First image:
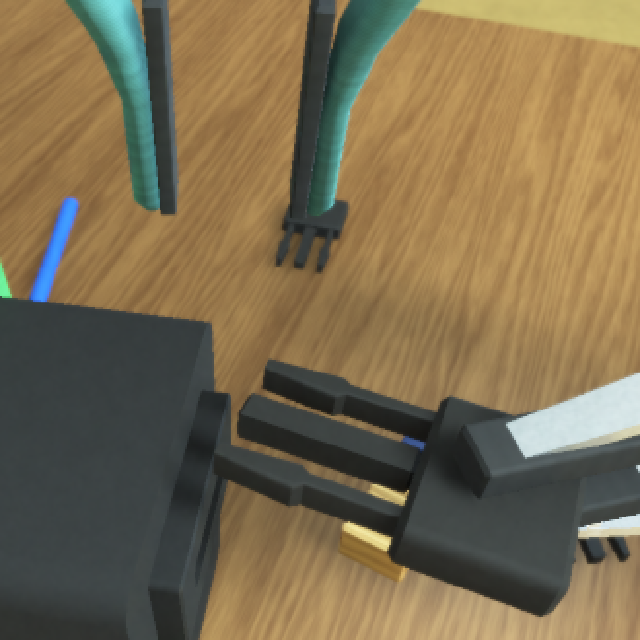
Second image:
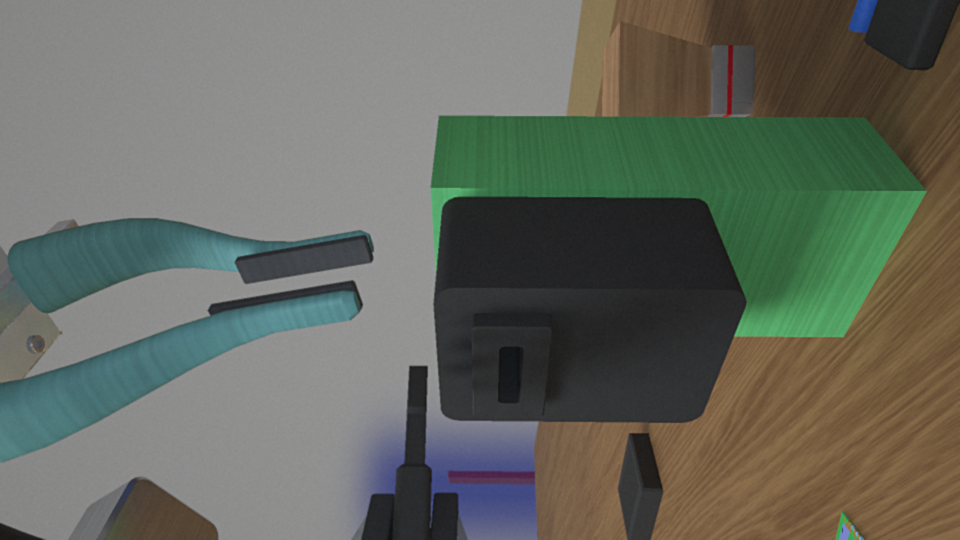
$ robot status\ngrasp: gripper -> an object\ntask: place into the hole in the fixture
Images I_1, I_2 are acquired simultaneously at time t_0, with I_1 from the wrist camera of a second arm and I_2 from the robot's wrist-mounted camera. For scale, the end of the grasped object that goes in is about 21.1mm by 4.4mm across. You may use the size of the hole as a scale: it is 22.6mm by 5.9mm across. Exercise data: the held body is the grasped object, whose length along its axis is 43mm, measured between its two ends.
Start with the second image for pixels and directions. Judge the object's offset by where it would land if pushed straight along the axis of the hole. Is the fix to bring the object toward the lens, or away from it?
Away from the lens, 1.8 mm.
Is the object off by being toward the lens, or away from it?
Toward the lens, 1.8 mm.
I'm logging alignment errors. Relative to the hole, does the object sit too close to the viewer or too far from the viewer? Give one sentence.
It sits too close to the viewer.
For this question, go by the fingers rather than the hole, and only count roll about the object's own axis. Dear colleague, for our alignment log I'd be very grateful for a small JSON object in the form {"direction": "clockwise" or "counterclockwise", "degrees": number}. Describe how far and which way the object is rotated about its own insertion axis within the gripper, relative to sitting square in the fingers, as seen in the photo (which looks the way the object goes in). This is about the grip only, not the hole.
{"direction": "clockwise", "degrees": 4}
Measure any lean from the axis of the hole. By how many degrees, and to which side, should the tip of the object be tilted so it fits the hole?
2° to the right
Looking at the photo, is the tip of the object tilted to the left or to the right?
To the left.
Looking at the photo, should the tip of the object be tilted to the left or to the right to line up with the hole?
To the right.
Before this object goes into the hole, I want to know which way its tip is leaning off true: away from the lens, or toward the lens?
Toward the lens
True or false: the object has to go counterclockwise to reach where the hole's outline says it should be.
True.
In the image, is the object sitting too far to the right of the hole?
No
